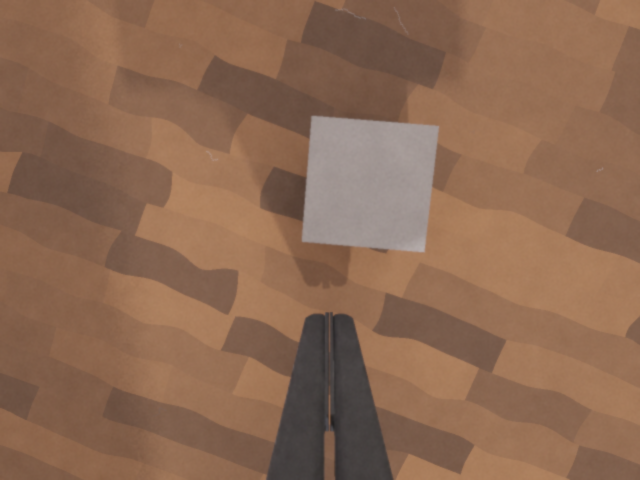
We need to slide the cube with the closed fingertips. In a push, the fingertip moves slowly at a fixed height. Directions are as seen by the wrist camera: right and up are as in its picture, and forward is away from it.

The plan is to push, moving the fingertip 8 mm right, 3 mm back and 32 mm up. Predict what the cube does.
It slides along with almost no turn.

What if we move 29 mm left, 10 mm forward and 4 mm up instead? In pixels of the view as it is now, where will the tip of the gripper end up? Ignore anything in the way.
(239, 302)
